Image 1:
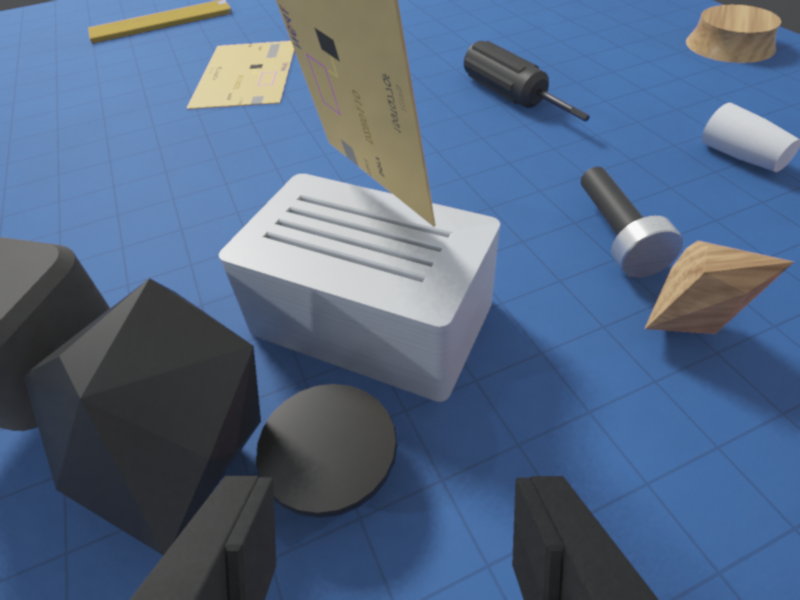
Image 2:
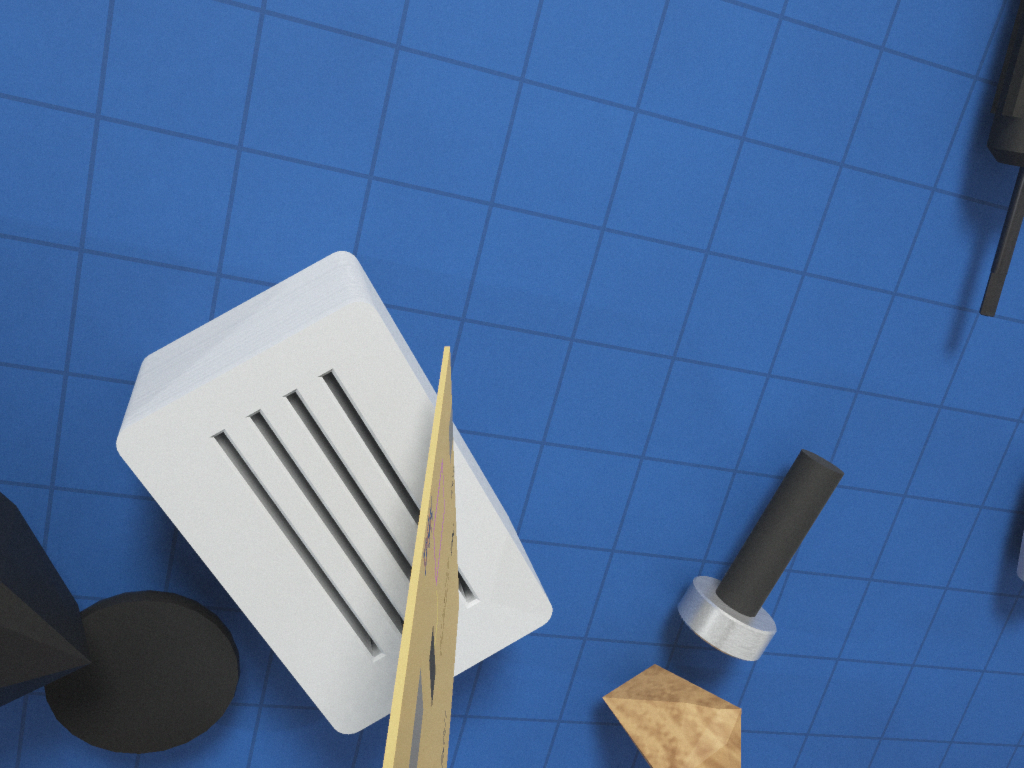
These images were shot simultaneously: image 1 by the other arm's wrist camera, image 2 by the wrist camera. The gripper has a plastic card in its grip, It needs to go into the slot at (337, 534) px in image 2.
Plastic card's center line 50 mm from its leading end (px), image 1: (340, 49)
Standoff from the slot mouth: 7 mm
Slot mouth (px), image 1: (351, 241)
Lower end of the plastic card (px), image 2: (452, 484)
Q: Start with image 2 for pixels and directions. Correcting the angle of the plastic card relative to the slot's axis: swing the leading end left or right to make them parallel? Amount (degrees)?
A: Left, 15 deg
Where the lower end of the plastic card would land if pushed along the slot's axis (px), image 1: (380, 198)
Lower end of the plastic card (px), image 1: (378, 181)
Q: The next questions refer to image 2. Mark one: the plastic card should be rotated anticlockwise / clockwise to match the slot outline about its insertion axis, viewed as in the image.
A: anticlockwise
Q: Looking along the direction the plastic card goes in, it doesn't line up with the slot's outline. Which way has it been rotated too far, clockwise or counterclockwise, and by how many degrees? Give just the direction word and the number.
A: clockwise 26
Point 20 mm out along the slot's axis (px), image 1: (342, 188)
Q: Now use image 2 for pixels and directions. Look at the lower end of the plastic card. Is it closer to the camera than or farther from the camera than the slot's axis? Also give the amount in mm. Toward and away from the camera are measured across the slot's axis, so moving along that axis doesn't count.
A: Closer, 7 mm
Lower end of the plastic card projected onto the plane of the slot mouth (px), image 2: (445, 467)
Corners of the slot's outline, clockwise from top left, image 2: (251, 420), (261, 415), (412, 634), (404, 639)
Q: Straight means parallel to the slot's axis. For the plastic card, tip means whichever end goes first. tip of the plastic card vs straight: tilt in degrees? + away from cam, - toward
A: -5°
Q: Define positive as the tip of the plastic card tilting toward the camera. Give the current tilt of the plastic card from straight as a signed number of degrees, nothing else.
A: 5
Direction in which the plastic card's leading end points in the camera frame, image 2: [0.00, -0.47, 0.88]
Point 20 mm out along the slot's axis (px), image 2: (346, 595)
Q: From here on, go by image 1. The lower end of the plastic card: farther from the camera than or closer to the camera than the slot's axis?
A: Farther
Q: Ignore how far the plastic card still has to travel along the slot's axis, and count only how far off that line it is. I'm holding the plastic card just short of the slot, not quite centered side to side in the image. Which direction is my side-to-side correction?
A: Leftward.
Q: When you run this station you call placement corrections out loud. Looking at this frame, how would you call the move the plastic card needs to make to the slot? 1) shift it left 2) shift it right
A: 1
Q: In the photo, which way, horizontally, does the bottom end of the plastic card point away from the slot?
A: Right
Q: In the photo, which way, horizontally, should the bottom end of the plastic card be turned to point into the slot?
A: Left
